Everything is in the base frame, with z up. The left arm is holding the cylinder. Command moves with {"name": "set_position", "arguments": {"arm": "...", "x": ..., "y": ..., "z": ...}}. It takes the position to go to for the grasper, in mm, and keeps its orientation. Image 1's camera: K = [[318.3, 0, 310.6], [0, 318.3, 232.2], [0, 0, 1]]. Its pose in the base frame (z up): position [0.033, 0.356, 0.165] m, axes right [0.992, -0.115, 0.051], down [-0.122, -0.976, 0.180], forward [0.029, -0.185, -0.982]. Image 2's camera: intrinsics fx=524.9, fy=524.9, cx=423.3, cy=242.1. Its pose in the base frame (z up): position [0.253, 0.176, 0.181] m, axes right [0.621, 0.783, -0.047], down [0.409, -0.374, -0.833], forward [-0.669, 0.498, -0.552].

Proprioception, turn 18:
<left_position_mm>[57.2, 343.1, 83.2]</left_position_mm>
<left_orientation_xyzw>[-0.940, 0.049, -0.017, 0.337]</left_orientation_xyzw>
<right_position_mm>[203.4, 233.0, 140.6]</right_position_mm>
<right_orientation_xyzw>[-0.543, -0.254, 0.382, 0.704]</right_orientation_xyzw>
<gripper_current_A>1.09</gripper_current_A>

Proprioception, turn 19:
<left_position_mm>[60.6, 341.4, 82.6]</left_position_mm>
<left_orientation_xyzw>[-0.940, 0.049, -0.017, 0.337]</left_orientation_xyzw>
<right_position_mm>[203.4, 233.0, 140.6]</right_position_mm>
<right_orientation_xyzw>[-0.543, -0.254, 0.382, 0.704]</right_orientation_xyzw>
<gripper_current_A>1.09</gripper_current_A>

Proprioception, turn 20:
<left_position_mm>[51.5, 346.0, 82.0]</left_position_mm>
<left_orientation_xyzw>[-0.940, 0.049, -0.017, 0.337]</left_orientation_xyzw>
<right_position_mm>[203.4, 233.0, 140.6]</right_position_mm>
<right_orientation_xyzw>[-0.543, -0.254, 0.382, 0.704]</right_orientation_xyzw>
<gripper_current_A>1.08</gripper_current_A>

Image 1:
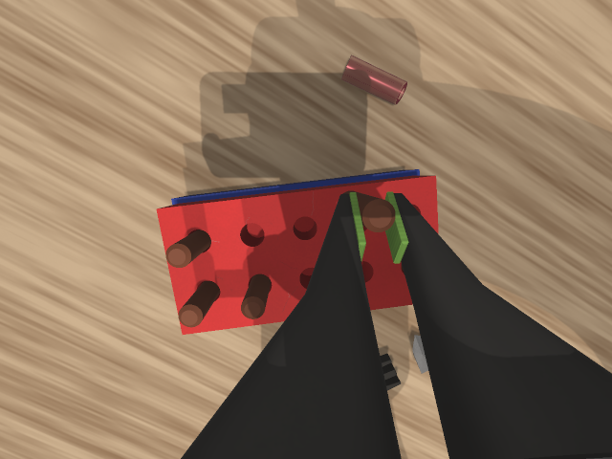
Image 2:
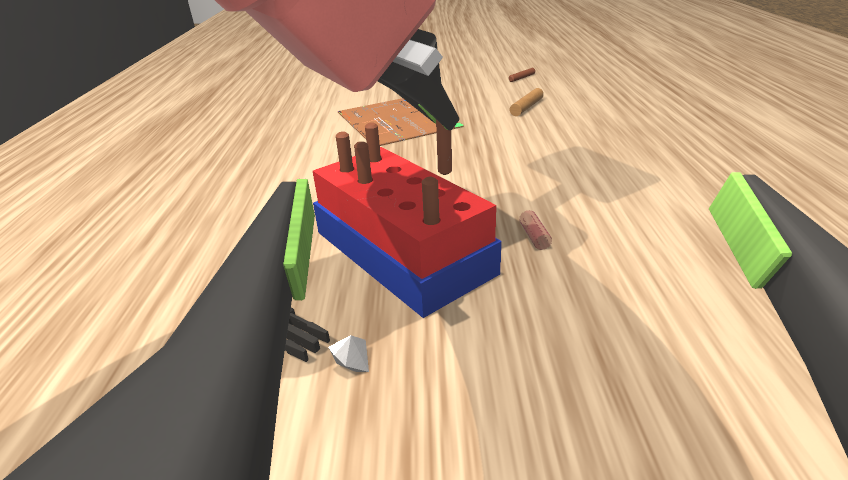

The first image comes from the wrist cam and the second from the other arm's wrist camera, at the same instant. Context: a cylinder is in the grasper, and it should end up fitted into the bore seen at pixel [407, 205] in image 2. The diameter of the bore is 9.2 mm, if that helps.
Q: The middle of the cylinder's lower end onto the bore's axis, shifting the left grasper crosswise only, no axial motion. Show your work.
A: Now at [51.5, 346.0, 82.0]
Move by [3.5, -29.3, 0.0]
x: 51.5 + 3.5 = 55.0
y: 346.0 - 29.3 = 316.7
z: 82.0 + 0.0 = 82.0
Answer: {"name": "set_position", "arguments": {"arm": "left", "x": 55.0, "y": 316.7, "z": 82.0}}
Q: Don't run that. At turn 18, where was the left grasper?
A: [57.2, 343.1, 83.2]
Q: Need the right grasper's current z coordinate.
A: 140.6 mm
